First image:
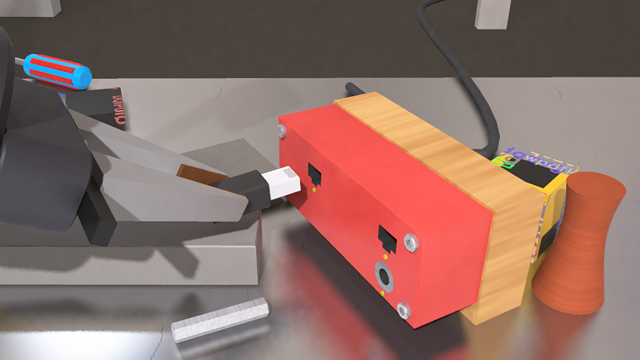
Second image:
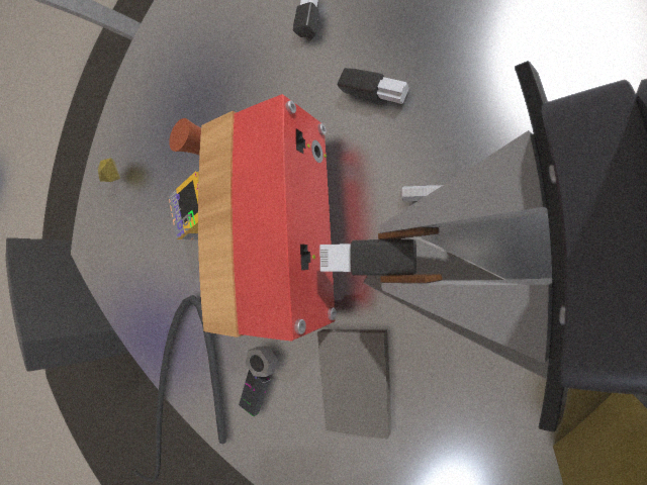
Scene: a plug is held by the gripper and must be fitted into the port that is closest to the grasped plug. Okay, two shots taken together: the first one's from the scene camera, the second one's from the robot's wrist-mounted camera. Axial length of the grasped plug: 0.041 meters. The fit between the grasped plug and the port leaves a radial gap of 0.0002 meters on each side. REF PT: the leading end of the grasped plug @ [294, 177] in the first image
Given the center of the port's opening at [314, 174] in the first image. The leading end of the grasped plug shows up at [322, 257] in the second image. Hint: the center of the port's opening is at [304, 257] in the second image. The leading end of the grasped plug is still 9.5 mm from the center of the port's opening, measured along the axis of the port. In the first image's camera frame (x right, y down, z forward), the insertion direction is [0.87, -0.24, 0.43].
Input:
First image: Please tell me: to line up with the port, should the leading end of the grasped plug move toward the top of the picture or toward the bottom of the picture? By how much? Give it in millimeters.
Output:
0.7 mm down
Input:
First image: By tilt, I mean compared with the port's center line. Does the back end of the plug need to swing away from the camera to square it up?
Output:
No
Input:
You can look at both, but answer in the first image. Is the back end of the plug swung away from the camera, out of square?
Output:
Yes
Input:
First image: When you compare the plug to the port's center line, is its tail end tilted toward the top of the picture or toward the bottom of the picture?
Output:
Down
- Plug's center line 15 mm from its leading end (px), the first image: [263, 187]
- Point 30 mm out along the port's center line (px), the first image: [253, 190]
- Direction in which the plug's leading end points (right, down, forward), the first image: [0.89, -0.29, 0.36]
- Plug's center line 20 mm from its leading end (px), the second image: [366, 257]
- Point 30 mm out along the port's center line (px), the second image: [366, 253]
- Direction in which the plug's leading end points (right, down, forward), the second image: [-0.92, 0.03, 0.39]
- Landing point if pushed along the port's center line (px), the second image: [304, 259]
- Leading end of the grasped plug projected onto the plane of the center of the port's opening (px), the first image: [313, 172]
